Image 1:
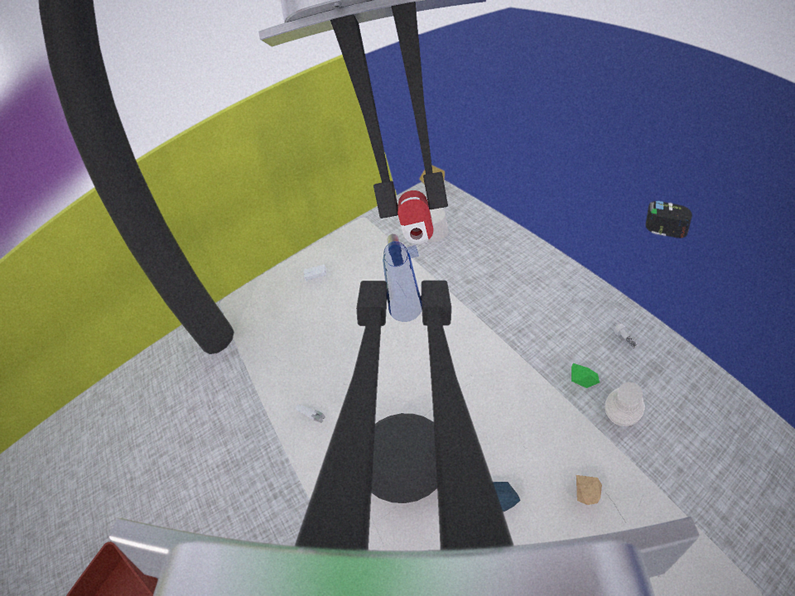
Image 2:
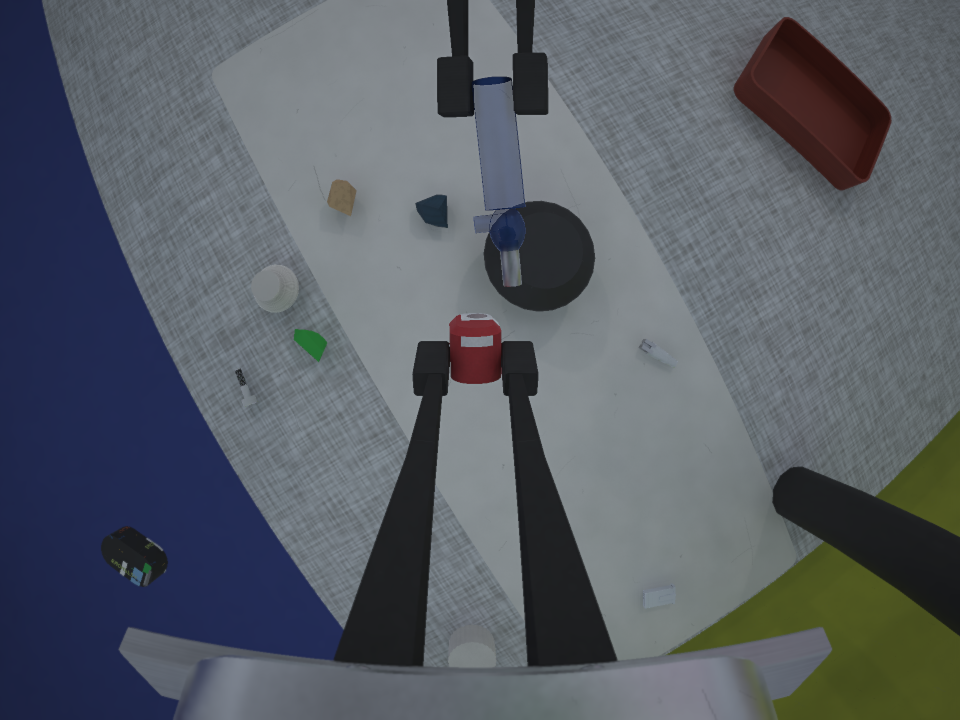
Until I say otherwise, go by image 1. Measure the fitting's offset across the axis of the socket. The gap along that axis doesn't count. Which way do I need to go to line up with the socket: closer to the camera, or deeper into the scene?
Deeper into the scene.
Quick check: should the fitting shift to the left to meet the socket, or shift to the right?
It should shift to the right.
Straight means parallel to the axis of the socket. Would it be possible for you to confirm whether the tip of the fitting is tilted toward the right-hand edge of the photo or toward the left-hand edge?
It is tilted toward the left-hand edge.
